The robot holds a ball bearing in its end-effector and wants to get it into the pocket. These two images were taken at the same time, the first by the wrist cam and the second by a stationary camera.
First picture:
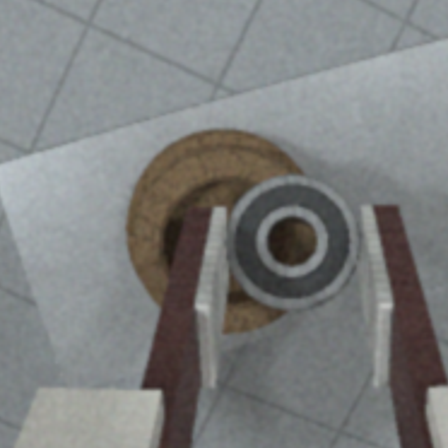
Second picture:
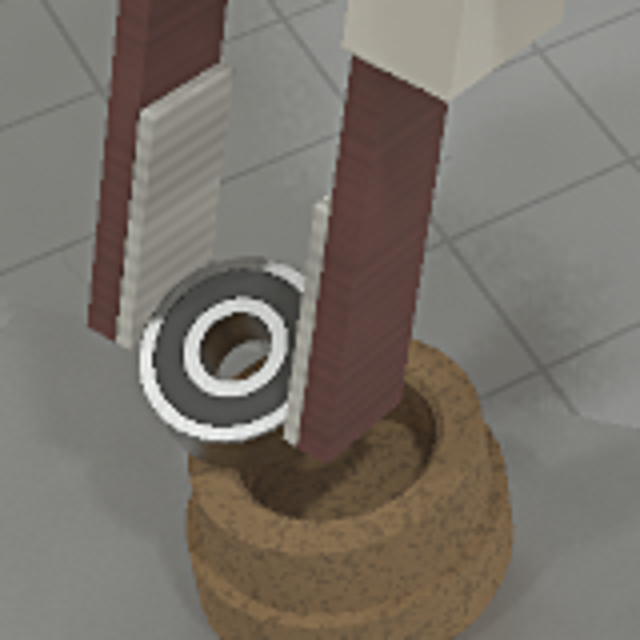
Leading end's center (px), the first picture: [295, 247]
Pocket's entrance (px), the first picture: [227, 244]
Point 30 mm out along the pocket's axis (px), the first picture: [238, 289]
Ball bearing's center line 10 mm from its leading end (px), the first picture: [292, 241]
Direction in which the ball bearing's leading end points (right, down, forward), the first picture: [0.07, 0.17, 0.98]
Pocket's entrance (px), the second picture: [336, 437]
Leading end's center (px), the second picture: [253, 375]
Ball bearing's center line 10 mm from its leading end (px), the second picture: [235, 347]
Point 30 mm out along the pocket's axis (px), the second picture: [305, 264]
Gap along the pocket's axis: 4.9 mm
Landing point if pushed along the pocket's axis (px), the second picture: [258, 402]
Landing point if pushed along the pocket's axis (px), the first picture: [292, 241]

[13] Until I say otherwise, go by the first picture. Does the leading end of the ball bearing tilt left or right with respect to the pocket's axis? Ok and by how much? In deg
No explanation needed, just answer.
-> Right, 11°

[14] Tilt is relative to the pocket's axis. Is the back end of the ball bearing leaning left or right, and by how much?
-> Left, 11°

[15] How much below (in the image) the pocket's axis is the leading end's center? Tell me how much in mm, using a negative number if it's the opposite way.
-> -0.3

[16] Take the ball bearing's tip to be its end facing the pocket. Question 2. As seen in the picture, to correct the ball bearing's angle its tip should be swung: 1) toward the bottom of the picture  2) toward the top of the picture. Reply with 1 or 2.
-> 2

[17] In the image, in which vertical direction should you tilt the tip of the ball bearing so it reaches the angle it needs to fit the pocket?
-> Up
